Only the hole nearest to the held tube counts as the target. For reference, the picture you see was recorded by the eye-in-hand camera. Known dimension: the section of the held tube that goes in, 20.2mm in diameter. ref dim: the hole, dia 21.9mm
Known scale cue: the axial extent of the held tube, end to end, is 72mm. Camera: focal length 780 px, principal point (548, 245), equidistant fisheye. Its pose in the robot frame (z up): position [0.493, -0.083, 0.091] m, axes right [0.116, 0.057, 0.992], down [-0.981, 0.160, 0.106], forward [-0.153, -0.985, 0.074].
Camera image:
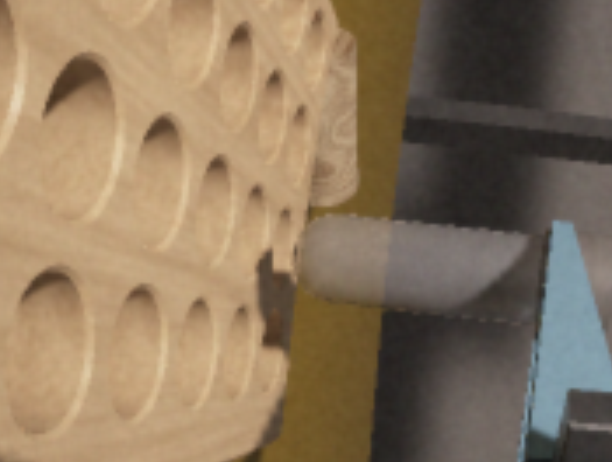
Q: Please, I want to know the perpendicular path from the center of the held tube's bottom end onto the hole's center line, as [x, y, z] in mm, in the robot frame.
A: [2.8, -6.4, 0.0]

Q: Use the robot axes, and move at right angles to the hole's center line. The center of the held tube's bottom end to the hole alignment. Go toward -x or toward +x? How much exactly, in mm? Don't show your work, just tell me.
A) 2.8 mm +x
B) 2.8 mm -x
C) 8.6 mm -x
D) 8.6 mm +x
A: A

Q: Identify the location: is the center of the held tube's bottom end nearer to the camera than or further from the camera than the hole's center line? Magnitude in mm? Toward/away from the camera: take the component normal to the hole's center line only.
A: Hard to tell from this view: probably between 14.0 mm nearer and 1.0 mm nearer. I'd look again from closer, or from another side.

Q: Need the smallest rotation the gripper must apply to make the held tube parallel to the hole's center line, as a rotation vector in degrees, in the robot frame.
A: [0, 0, 0]

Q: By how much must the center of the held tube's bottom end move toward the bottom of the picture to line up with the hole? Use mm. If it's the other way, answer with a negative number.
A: -3.9

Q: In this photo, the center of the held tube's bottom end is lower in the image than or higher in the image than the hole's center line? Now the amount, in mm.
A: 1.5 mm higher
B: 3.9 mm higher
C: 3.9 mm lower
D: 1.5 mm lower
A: C
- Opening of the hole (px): (255, 232)
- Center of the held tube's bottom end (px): (294, 254)
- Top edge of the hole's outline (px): (260, 187)
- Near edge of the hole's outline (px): (241, 230)
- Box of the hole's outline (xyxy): [240, 187, 268, 278]
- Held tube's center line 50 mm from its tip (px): (510, 277)
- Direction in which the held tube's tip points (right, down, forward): [-0.99, -0.11, -0.07]
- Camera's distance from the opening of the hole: 19.0 cm
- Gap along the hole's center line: 11.7 mm
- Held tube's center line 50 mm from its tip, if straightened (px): (510, 277)
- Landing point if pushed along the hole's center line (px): (246, 248)
